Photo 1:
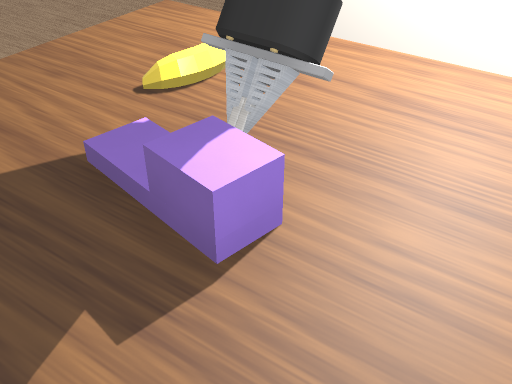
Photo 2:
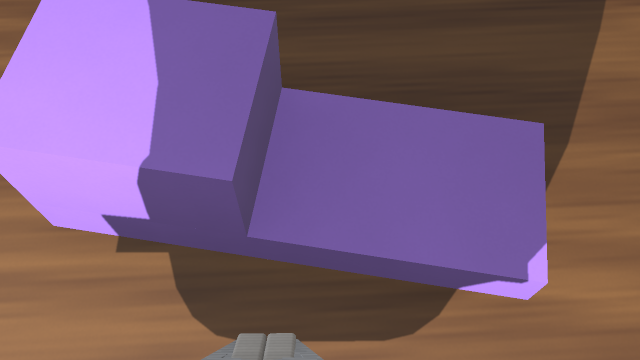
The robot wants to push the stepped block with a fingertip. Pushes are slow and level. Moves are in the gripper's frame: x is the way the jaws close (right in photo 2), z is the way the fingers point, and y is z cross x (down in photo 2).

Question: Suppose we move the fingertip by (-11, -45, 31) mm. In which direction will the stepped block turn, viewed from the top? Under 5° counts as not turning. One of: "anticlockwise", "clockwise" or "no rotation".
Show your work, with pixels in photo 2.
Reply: The push goes from (267, 350) to (233, 141).
In photo 2, it goes mostly up.
The center of mass is at (232, 146). Projected to the push's height, it's at (231, 141).
The push's line passes through the center of mass.
Pushing up, through the center of mass, slides it with almost no turn.
Answer: no rotation

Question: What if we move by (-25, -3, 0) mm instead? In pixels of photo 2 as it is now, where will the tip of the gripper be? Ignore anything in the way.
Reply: (153, 337)
